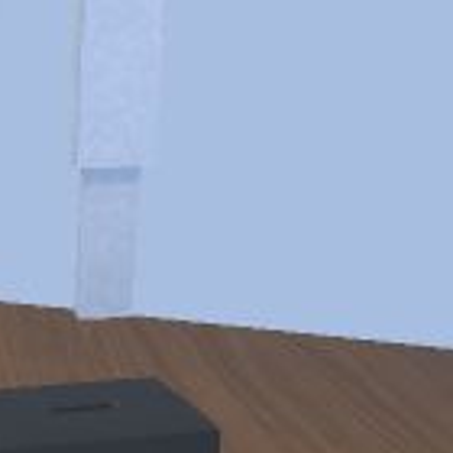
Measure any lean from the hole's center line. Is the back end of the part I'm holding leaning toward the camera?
Yes.
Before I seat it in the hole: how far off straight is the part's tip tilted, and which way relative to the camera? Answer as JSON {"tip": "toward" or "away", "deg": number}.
{"tip": "away", "deg": 6}
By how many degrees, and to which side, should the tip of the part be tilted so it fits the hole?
2° to the right
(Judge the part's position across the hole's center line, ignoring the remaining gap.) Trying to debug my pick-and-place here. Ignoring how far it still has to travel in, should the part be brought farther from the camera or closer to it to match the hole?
Closer
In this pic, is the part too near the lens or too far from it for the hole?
Too far
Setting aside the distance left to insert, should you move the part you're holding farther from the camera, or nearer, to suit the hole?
Nearer
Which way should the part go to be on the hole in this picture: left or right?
left
